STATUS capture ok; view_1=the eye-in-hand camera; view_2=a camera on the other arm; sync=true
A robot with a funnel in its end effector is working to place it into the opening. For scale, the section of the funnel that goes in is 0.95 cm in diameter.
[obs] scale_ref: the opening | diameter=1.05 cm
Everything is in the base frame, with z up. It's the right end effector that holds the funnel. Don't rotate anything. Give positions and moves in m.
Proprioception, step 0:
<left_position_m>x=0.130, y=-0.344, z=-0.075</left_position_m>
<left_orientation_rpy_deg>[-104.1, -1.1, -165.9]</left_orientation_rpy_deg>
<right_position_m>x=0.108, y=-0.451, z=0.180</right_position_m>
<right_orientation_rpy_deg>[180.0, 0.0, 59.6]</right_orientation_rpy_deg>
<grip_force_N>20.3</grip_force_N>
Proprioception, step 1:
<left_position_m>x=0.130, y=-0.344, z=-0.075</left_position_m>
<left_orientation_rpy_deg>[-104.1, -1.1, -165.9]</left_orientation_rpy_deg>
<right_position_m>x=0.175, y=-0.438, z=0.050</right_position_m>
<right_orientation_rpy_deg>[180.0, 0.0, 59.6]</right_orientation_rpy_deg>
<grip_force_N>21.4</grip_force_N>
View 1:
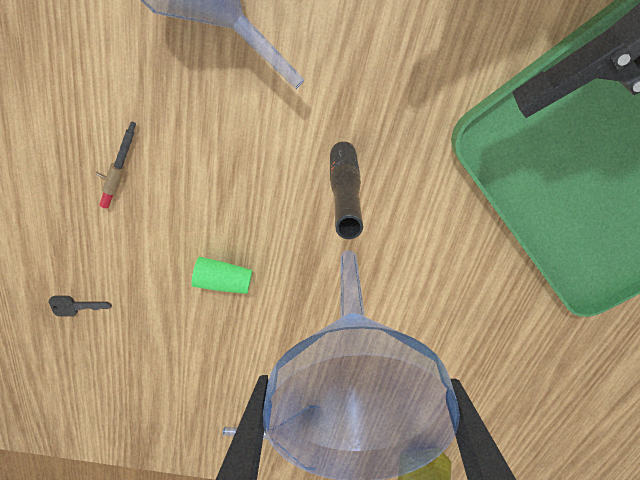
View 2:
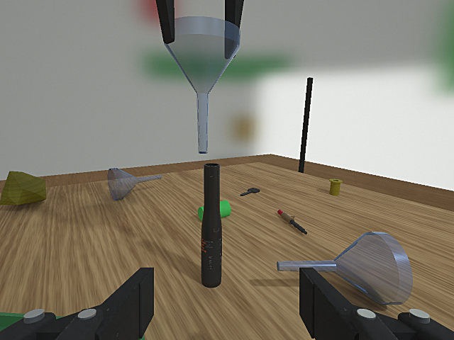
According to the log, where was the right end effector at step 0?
x=0.108, y=-0.451, z=0.180
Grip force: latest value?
21.4 N
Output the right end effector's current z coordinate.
0.050
